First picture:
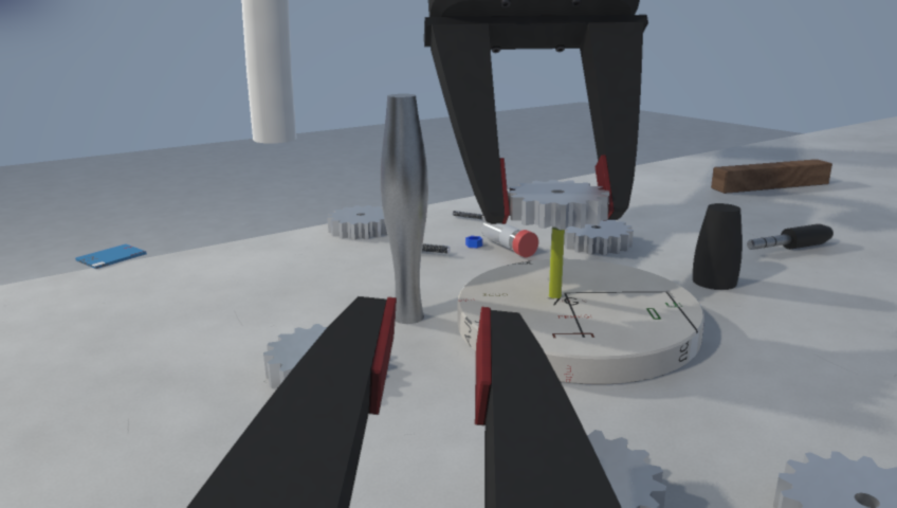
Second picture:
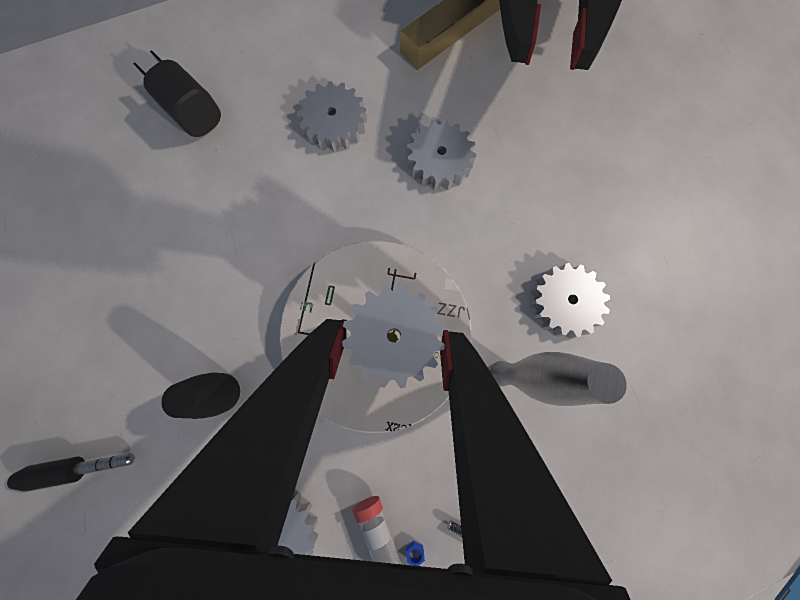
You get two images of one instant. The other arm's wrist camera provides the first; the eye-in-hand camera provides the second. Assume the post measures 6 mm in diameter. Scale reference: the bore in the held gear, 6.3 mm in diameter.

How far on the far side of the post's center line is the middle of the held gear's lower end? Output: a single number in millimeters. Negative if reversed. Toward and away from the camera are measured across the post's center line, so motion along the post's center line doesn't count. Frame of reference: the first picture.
-0.7

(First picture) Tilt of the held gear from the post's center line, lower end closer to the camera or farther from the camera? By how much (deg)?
0°
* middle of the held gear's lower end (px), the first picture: [556, 214]
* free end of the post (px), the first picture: [558, 228]
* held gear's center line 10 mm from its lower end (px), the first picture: [557, 192]
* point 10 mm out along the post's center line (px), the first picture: [559, 206]
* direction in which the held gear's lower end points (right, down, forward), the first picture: [0.02, 0.94, 0.33]
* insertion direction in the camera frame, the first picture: [0.01, 0.94, 0.34]
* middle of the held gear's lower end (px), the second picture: [393, 336]
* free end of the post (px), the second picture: [391, 338]
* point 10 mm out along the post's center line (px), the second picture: [391, 337]
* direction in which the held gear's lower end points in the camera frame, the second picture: [-0.03, 0.17, 0.99]
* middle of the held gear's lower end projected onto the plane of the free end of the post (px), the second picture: [393, 337]
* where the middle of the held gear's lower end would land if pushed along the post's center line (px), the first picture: [556, 228]

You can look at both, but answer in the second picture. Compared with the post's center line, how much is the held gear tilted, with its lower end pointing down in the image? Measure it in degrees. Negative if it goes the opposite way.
0
